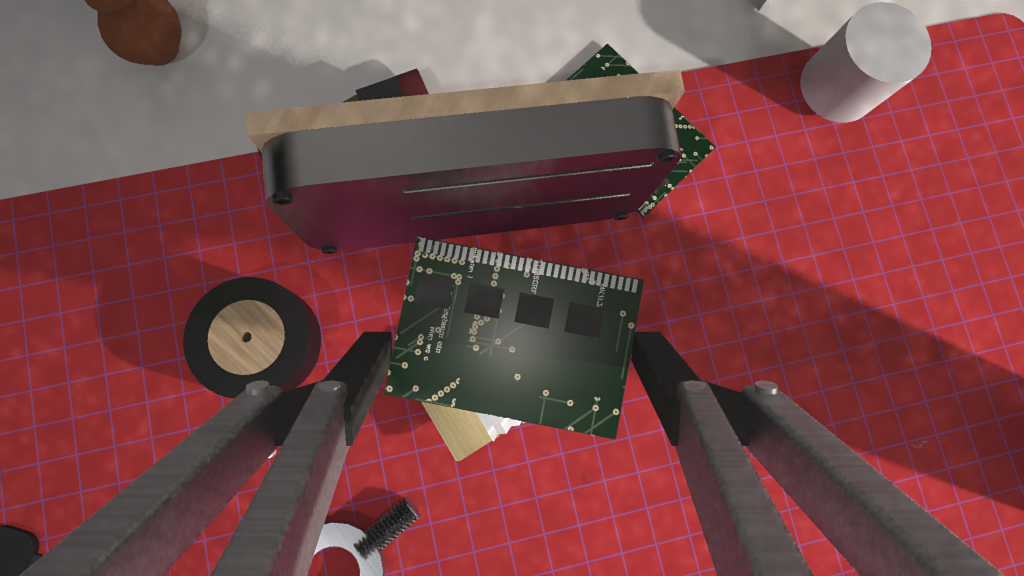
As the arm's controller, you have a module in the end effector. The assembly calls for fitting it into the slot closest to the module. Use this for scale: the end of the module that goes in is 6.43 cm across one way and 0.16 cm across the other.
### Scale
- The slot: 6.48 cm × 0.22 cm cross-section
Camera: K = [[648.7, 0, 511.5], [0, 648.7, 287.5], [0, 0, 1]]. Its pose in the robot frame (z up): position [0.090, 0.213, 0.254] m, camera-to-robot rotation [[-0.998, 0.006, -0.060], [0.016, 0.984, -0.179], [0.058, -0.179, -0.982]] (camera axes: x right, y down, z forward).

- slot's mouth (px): [523, 205]
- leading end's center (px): [530, 258]
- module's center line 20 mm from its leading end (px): [516, 328]
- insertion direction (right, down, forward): [-0.13, -0.98, 0.17]
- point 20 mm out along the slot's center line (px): [532, 271]
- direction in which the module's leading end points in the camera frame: [0.19, -0.98, 0.08]
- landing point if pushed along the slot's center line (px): [521, 198]
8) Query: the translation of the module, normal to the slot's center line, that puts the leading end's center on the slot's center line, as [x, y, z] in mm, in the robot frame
[-1.1, -0.1, -7.4]
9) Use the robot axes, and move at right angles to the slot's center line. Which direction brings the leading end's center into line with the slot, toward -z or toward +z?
-z
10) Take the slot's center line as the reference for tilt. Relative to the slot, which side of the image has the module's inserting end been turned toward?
Right
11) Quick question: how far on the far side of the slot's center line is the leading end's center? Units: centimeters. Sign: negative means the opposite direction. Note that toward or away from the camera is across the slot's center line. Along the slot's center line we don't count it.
-0.75
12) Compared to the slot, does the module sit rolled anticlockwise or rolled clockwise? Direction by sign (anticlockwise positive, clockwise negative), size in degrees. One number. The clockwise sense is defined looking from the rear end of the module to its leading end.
3.4
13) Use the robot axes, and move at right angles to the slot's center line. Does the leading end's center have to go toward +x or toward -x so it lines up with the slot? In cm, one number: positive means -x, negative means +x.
0.11
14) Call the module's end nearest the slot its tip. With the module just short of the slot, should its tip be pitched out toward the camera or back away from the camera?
Back away from the camera
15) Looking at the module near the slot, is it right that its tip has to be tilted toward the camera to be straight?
No
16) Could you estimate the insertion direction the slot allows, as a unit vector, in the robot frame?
[0.12, -0.99, 0.00]
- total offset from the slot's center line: 0.75 cm
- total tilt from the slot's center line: 19.3°
